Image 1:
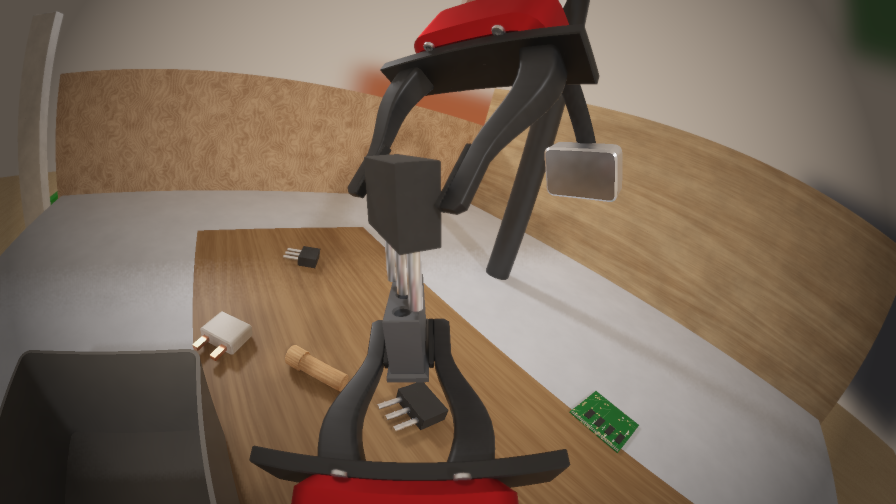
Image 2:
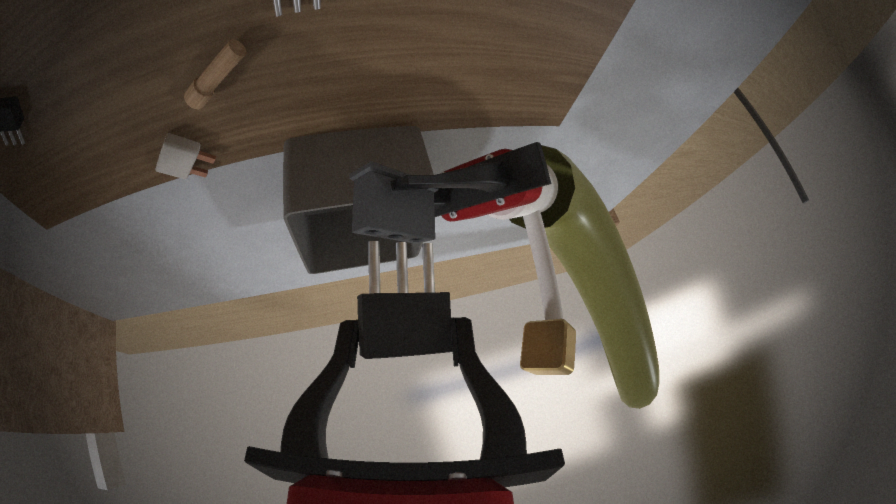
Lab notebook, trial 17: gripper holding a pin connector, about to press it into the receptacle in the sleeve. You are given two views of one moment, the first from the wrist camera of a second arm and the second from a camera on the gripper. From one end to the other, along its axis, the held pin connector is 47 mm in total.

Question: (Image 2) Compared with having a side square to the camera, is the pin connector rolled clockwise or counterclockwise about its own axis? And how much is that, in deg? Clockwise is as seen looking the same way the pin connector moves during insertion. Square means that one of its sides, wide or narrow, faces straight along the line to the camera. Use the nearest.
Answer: clockwise, 16°
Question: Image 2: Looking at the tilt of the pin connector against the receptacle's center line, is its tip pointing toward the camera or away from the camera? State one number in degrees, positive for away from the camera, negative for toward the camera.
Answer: 1
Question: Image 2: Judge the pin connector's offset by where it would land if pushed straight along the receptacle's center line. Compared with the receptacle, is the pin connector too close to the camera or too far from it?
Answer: Too far
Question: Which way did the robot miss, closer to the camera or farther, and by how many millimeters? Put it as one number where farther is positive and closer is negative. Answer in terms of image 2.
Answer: +2.0 mm
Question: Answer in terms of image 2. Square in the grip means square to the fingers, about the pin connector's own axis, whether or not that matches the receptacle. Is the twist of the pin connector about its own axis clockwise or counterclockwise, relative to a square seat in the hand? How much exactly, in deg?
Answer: clockwise, 22°
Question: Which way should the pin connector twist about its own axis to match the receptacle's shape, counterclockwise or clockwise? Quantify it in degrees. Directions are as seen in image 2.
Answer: clockwise, 25°
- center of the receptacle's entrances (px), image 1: (405, 294)
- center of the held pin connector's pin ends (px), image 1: (403, 292)
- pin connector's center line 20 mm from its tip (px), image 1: (400, 239)
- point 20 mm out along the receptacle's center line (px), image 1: (400, 243)
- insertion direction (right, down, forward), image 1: [0.03, 0.93, 0.36]
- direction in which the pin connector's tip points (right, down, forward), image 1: [0.00, 0.93, 0.36]
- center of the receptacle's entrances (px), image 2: (395, 236)
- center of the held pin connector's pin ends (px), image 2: (401, 243)
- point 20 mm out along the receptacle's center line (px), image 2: (396, 283)
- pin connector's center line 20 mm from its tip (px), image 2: (402, 289)
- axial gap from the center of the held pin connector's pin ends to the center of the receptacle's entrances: 2.5 mm
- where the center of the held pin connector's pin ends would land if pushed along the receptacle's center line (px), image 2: (401, 237)
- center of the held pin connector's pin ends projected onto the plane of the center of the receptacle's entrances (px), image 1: (404, 298)
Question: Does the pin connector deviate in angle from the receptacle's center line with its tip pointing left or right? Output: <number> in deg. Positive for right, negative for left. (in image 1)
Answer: -1
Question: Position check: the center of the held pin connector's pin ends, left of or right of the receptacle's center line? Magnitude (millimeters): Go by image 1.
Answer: left, 0.4 mm
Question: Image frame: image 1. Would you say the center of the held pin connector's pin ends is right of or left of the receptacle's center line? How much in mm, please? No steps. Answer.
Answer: left, 0.4 mm
